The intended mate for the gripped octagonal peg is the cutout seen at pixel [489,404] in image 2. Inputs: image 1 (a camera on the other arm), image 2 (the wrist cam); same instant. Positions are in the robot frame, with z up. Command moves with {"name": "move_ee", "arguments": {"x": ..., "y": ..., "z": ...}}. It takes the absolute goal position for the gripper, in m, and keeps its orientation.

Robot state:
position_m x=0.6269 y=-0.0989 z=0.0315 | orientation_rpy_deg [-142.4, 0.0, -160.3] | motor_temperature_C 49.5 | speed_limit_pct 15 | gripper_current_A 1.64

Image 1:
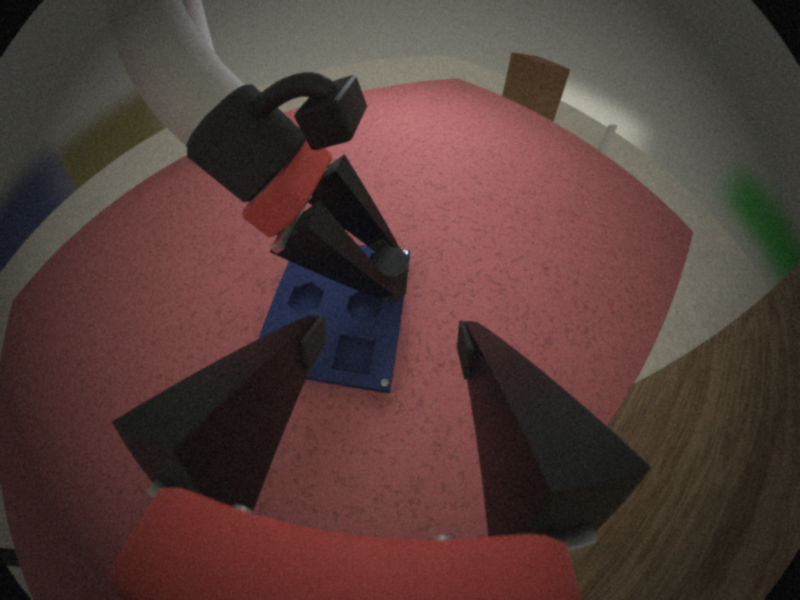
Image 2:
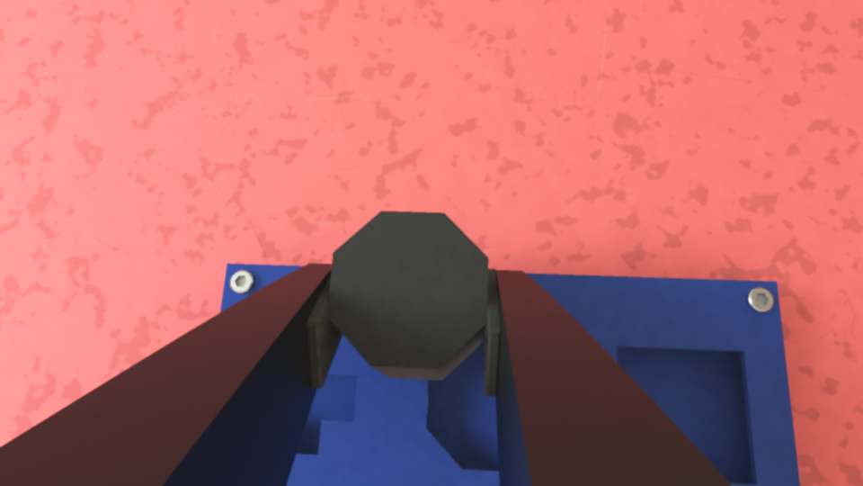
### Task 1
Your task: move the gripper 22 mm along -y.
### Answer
{"name": "move_ee", "arguments": {"x": 0.6269, "y": -0.1209, "z": 0.0315}}
